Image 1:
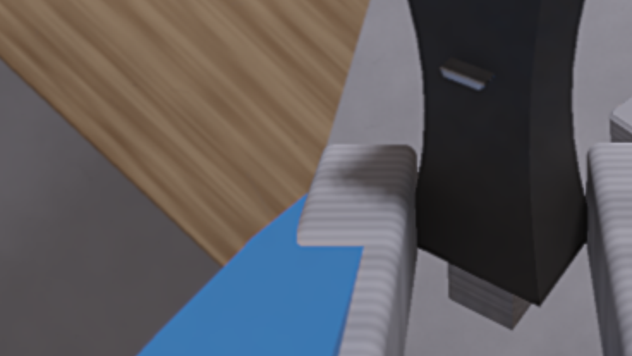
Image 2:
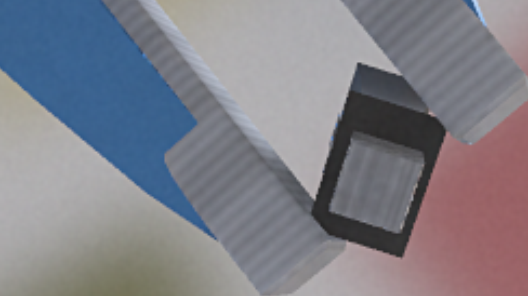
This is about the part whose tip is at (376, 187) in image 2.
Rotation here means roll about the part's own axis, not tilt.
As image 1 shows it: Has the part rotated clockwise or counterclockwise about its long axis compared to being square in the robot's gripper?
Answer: clockwise

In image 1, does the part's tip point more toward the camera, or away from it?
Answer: away

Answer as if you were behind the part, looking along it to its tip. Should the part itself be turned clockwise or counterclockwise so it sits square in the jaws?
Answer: counterclockwise
